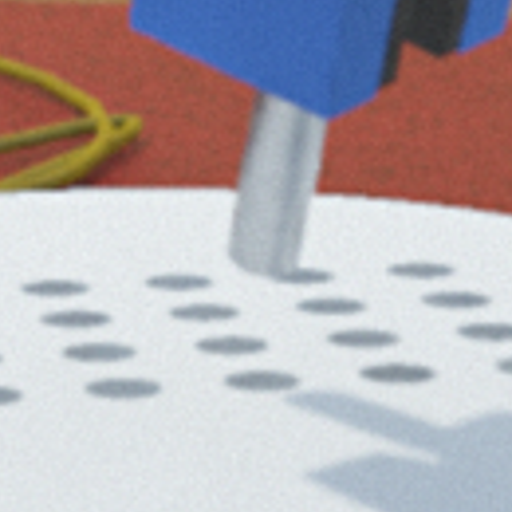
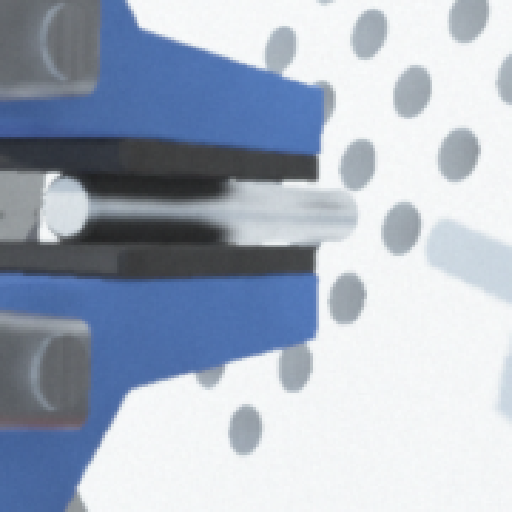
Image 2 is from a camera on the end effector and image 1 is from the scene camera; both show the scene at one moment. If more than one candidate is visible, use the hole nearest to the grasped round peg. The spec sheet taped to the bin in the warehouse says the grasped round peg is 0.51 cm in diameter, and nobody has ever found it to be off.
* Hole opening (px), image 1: [262, 381]
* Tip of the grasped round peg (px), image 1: [261, 262]
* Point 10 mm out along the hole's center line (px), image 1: [263, 239]
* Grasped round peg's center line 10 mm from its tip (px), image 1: [286, 131]
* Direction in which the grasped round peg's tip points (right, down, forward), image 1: [-0.13, 0.79, 0.60]
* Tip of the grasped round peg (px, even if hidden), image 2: [338, 215]
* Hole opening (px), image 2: [401, 228]
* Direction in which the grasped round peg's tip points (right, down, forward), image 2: [0.42, 0.01, 0.91]
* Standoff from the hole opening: 8.4 mm
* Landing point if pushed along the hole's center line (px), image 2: [400, 228]
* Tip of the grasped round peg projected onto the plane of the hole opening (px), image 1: [260, 380]

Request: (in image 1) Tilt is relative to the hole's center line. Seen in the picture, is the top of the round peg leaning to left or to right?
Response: right

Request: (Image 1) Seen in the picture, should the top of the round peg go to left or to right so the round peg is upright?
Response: left

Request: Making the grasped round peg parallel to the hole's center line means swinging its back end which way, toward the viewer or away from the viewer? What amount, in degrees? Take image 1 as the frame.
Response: Away, 16°

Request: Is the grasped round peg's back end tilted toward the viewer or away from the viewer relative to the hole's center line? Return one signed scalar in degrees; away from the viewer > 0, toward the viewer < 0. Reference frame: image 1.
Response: -16

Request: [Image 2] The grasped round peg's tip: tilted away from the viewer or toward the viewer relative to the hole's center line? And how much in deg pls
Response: Away, 18°

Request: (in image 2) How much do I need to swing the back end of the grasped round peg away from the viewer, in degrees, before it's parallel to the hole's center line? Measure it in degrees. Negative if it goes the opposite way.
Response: 18
